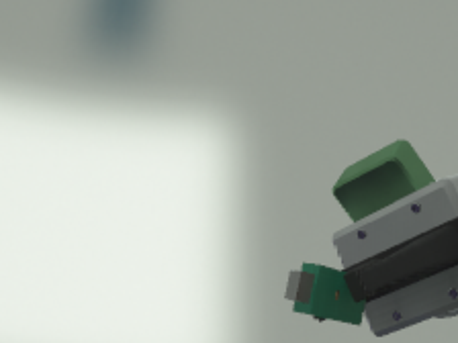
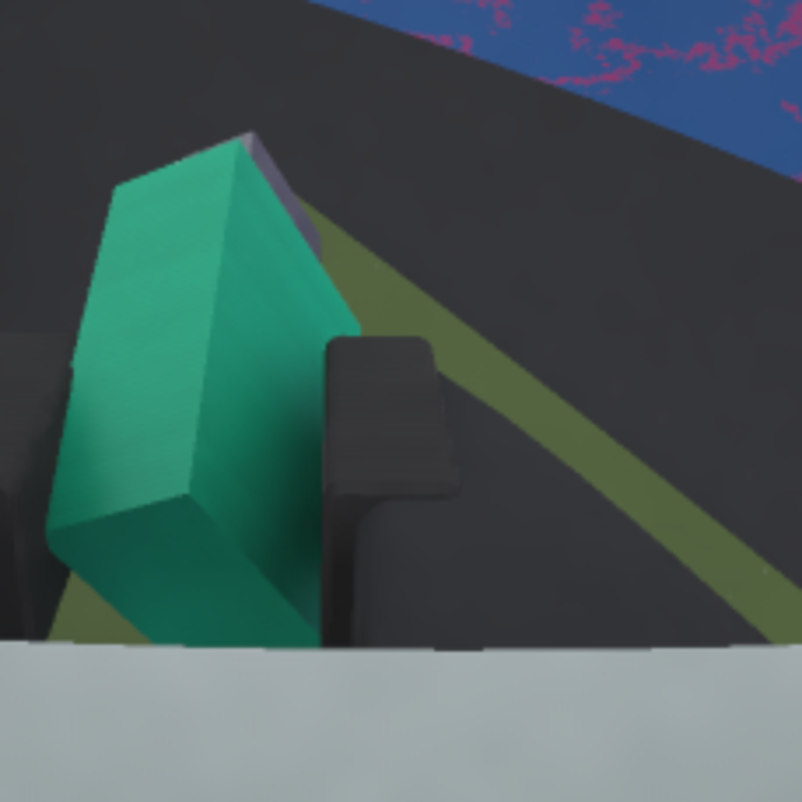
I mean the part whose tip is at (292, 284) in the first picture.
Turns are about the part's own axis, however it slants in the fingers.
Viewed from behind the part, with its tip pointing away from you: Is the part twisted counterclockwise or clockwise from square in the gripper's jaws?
counterclockwise
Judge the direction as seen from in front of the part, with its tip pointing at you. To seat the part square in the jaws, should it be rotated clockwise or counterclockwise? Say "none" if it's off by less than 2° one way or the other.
counterclockwise
